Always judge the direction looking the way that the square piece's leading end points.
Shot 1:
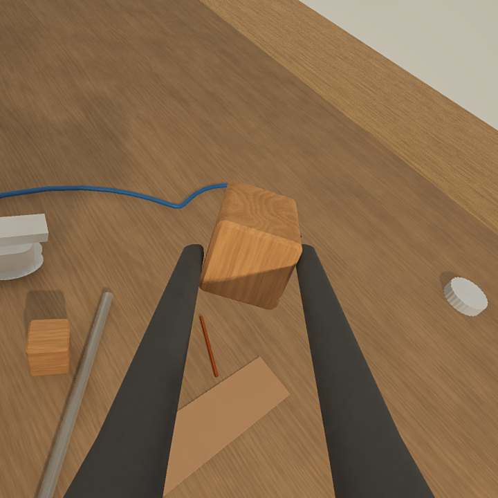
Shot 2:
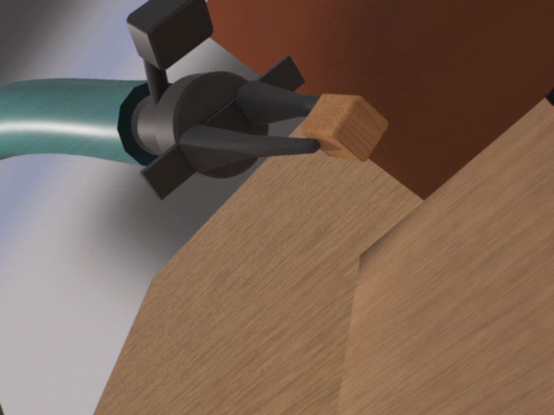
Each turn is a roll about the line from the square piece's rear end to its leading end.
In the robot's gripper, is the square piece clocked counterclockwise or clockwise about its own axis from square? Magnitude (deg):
clockwise, 18°

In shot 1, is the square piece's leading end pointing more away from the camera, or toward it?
away
